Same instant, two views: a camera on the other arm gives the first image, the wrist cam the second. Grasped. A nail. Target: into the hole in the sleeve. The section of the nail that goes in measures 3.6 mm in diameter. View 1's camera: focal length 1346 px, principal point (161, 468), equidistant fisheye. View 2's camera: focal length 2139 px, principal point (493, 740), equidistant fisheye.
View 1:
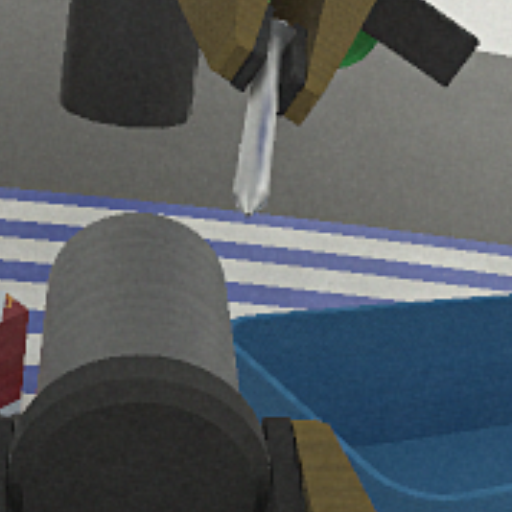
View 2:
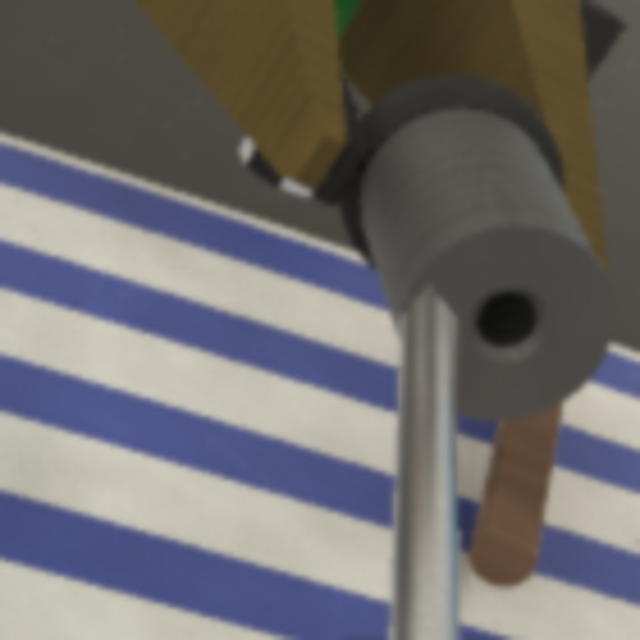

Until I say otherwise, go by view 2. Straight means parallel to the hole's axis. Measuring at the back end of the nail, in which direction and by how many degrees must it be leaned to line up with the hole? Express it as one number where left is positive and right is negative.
-8°
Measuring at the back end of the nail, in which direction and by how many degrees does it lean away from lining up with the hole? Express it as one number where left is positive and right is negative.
+8°
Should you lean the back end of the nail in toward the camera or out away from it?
away
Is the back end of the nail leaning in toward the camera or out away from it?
toward
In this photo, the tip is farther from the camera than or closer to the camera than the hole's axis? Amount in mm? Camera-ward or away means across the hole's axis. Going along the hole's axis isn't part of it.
10 mm closer
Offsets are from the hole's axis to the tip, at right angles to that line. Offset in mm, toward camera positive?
10 mm
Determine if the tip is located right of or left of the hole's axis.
Left
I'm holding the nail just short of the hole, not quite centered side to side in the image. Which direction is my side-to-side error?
Leftward.
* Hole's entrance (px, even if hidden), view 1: (136, 292)
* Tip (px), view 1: (247, 215)
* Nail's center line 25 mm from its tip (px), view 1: (258, 135)
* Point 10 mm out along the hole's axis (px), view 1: (136, 242)
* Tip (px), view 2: (428, 289)
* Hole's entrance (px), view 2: (508, 325)
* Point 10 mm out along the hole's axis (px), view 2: (534, 388)
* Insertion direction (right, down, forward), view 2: [-0.17, -0.60, 0.78]
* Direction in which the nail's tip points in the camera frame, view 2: [-0.02, -0.61, 0.79]
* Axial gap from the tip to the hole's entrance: 10 mm
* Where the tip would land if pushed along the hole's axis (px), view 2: (407, 230)
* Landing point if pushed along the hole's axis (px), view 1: (255, 264)
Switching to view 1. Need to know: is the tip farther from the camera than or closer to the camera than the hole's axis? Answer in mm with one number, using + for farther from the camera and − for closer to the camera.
-2
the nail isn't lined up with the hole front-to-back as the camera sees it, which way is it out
forward, toward the camera
